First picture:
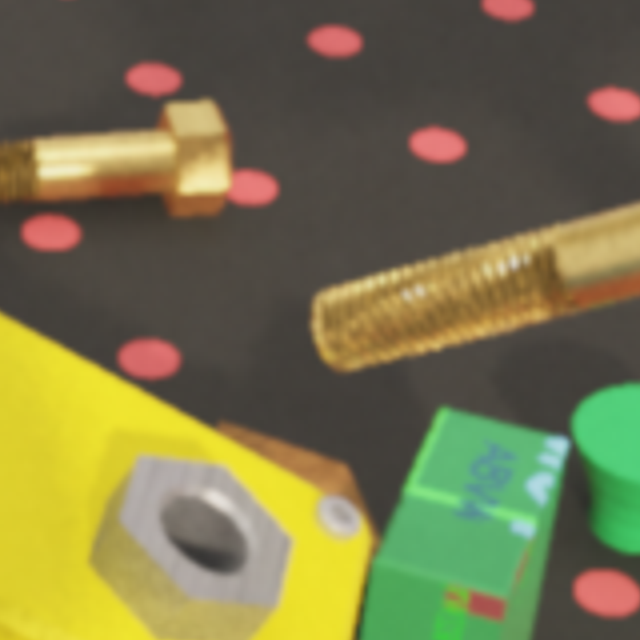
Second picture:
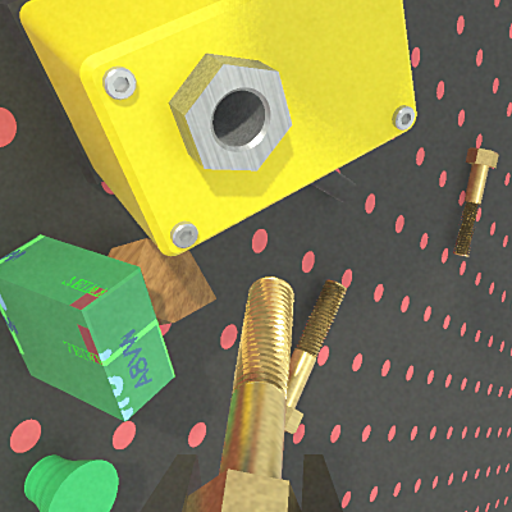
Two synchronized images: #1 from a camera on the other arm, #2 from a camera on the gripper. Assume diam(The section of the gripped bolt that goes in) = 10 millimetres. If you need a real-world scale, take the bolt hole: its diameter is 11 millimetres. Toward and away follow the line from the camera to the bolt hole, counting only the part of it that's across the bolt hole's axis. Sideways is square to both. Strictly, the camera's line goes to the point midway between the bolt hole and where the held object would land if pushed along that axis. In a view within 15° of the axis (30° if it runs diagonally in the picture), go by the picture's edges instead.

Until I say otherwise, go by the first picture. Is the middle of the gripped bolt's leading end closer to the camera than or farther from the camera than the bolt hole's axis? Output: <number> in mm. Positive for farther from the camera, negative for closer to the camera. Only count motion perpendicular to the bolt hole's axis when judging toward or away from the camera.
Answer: 38.4
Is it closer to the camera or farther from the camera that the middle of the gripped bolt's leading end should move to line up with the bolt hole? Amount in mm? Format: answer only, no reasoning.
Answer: Closer, 38.4 mm
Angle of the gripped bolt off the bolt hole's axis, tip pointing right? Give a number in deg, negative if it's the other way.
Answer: -33
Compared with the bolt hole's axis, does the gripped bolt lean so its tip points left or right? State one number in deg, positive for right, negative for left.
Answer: -33
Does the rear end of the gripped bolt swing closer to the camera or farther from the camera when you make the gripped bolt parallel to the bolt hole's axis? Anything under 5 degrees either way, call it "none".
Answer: none
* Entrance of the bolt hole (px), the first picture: (208, 530)
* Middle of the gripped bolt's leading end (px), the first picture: (333, 331)
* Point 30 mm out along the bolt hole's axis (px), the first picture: (349, 347)
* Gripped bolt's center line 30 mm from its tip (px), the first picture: (562, 270)
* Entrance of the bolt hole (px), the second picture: (241, 120)
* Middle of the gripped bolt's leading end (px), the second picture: (271, 294)
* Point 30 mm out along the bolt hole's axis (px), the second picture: (328, 182)
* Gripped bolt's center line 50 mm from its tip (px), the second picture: (248, 487)
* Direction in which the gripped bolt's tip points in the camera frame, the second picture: [0.00, -0.54, 0.84]
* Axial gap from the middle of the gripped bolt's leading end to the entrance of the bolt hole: 4.6 mm
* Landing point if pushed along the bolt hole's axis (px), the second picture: (261, 284)
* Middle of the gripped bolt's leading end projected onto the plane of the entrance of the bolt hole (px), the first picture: (313, 357)
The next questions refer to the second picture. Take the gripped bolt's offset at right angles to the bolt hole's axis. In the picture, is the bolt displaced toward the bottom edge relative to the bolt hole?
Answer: Yes
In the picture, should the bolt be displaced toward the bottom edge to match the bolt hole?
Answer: No
